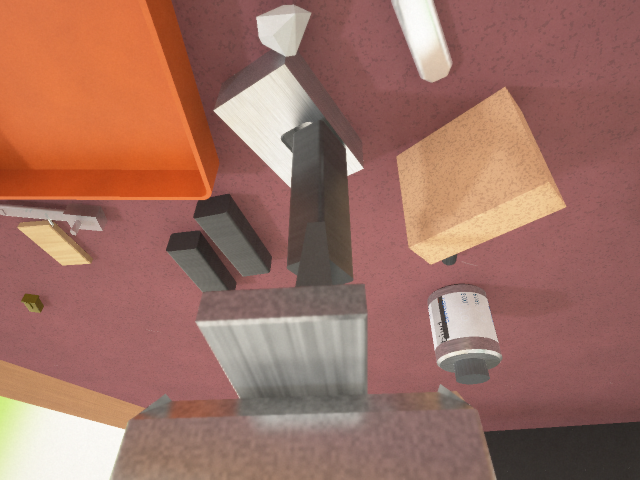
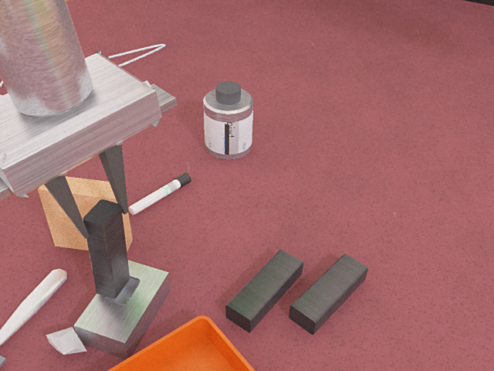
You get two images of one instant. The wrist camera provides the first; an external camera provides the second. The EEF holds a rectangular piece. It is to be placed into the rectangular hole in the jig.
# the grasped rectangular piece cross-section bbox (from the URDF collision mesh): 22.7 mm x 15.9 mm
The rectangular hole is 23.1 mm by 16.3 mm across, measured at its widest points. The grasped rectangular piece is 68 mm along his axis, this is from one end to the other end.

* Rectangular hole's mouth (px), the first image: (309, 146)
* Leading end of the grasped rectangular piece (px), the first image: (320, 142)
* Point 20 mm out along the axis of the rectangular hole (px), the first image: (307, 176)
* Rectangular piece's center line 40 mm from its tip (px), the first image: (320, 212)
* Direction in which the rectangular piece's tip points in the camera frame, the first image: [0.00, -0.83, 0.56]
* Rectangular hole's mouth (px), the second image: (122, 288)
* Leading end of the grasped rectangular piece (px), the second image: (113, 285)
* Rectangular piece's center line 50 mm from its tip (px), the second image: (105, 233)
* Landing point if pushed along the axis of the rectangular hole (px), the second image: (113, 287)
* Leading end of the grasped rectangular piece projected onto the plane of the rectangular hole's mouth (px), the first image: (320, 139)

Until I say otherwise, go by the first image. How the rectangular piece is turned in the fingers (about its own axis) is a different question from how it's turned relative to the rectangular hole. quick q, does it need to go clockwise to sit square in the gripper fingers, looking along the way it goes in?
yes

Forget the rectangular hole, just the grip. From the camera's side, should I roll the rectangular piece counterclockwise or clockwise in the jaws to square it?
clockwise

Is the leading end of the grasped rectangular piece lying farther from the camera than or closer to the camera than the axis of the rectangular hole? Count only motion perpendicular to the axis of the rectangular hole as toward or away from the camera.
Closer

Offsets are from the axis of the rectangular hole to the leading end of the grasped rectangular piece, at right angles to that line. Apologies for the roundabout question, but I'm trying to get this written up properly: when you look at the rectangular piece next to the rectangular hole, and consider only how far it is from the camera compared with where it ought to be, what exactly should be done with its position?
Move it farther from the camera

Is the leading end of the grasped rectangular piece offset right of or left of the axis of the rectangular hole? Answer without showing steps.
Right

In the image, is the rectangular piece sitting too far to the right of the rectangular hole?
Yes

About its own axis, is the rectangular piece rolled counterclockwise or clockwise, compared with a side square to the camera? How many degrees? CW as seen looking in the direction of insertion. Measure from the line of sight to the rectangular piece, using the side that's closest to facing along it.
Counterclockwise, 33.3°

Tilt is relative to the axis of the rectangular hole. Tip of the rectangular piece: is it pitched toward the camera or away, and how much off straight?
Toward, 3.0°

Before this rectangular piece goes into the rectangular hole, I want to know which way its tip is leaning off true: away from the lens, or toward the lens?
Toward the lens
